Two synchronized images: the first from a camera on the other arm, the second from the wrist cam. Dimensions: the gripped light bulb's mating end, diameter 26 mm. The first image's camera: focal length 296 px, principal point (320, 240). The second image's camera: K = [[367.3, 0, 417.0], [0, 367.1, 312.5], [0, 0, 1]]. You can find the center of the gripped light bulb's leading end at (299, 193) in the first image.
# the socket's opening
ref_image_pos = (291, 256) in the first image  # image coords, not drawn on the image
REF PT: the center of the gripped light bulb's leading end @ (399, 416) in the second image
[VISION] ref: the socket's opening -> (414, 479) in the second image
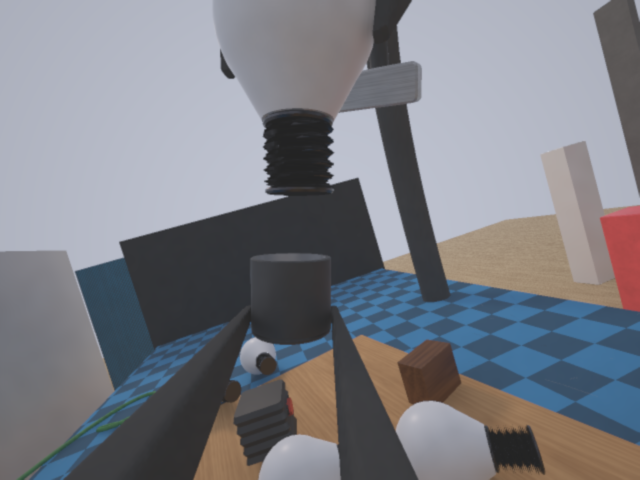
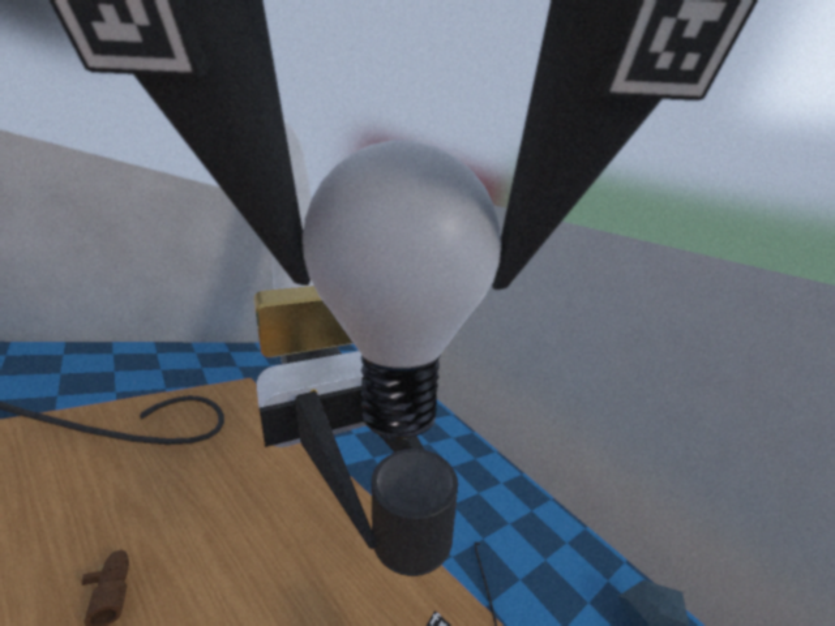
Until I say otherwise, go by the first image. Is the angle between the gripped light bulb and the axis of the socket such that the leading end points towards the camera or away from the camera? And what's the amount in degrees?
Away, 2°
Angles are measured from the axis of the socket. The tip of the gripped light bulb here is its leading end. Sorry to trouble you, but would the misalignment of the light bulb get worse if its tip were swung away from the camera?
Yes
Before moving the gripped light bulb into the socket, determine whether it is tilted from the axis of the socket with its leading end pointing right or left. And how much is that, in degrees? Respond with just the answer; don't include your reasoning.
Right, 1°
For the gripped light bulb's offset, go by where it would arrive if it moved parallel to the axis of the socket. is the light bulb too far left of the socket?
no
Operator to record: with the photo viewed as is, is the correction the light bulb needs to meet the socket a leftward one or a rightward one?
Leftward
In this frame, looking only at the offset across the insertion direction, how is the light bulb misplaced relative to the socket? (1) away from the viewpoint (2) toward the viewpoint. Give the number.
2
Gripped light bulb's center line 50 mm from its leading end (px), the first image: (296, 50)
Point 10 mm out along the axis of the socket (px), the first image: (291, 231)
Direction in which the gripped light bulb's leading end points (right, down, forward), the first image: [0.01, 1.00, 0.09]
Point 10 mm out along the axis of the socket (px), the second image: (415, 457)
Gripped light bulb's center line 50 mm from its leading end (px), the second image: (402, 275)
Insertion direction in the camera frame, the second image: [-0.04, 0.93, 0.37]
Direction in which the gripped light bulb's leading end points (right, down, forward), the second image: [-0.03, 0.94, 0.34]
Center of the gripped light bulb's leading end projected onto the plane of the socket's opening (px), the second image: (398, 469)
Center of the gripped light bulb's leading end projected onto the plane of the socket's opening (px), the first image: (299, 258)
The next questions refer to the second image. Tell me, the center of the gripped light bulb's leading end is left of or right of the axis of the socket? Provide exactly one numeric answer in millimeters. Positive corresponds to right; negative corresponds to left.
-6
